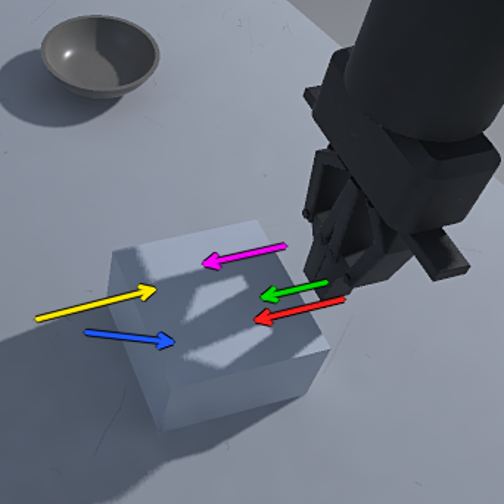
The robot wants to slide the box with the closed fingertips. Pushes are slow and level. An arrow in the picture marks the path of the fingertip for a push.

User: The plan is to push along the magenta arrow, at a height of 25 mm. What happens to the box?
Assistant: It slides, and turns counterclockwise by about 25° (seen from above).
